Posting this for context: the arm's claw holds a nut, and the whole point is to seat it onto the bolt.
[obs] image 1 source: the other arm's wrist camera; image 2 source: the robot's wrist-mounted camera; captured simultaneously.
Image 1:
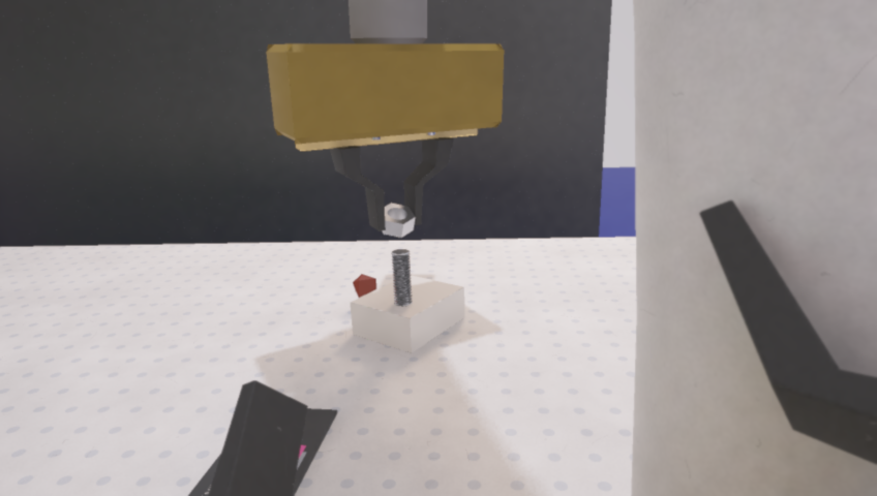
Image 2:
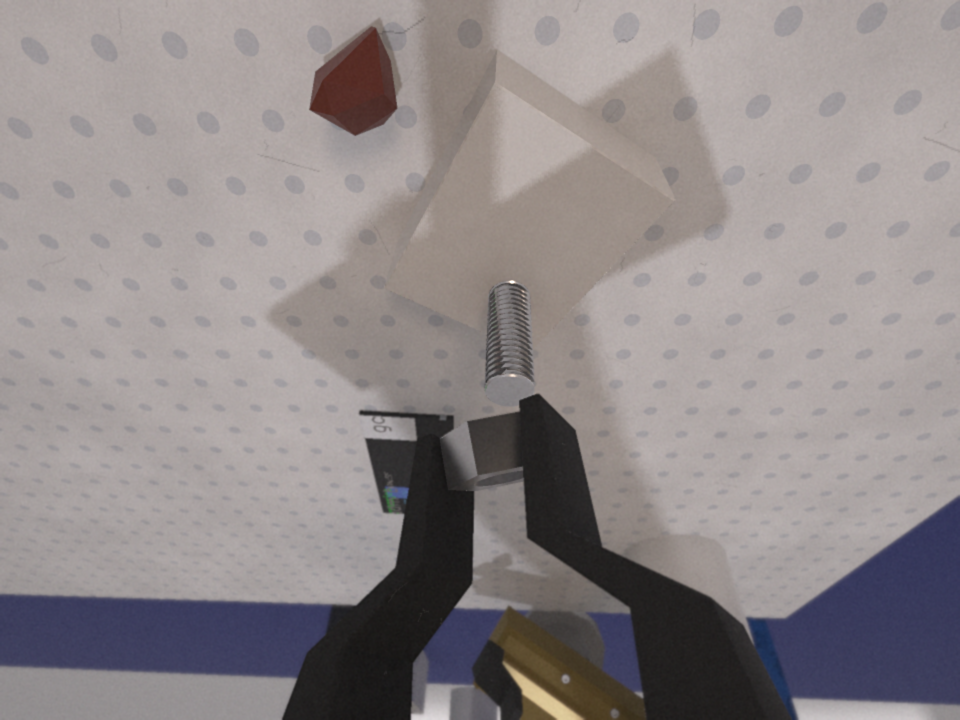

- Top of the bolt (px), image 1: (400, 251)
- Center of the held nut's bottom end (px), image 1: (395, 226)
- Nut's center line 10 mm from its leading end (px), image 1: (397, 213)
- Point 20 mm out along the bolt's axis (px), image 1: (398, 220)
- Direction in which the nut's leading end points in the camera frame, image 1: [-0.17, 0.77, 0.62]
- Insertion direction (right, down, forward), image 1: [0.03, 0.96, 0.29]
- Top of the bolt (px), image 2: (509, 392)
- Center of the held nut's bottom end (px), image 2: (494, 427)
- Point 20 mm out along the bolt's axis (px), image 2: (509, 468)
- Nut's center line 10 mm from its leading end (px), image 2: (504, 477)
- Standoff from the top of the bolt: 14 mm
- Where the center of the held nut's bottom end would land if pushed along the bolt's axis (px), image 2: (495, 374)
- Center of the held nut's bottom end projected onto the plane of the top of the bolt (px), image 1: (396, 248)
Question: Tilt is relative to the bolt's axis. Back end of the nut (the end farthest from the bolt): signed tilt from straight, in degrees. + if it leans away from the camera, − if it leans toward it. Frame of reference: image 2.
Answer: 21.0°
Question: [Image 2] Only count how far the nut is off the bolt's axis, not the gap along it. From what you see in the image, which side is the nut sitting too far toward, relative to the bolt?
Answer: The left
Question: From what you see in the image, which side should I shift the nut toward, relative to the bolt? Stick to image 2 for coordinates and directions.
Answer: The right
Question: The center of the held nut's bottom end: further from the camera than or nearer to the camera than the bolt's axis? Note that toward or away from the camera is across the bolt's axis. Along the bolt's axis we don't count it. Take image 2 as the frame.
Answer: Nearer
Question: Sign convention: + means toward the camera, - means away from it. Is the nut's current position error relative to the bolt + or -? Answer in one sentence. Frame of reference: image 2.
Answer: The error is +.
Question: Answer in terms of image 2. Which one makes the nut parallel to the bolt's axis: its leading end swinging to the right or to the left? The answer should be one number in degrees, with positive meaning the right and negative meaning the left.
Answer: +12.9
